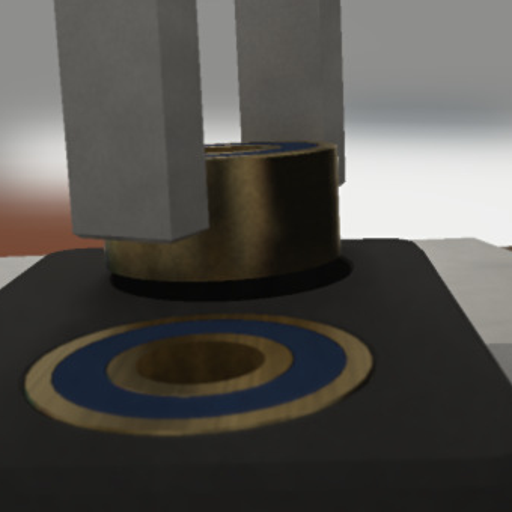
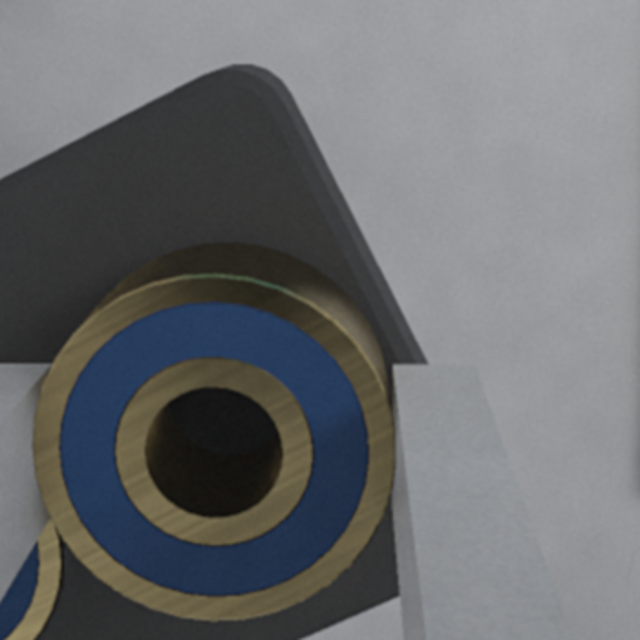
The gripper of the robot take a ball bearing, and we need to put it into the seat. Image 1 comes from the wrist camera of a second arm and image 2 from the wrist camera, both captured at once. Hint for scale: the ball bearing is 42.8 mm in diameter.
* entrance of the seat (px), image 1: (232, 269)
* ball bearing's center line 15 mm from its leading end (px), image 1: (219, 174)
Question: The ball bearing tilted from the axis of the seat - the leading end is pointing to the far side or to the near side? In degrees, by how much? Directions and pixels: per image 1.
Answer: near side, 1 deg
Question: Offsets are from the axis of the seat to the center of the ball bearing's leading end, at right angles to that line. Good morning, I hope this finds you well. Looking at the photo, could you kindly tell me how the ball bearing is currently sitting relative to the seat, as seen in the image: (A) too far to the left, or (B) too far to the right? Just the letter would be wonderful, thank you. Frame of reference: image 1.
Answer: A
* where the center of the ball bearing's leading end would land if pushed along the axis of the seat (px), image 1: (224, 267)
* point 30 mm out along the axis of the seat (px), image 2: (189, 507)
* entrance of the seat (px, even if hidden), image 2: (222, 408)
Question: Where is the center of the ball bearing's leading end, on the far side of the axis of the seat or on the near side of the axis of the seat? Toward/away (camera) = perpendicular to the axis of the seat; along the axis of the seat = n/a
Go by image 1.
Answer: far side
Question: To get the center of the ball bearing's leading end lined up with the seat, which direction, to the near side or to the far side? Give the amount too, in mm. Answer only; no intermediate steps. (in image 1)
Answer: near side, 2.3 mm
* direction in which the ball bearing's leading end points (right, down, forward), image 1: [0.05, 0.99, 0.13]
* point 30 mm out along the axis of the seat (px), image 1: (223, 102)
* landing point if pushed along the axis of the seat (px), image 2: (231, 392)
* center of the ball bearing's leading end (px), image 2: (229, 397)
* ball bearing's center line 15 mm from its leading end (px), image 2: (217, 439)
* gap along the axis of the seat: 2.1 mm
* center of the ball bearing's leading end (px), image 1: (223, 255)
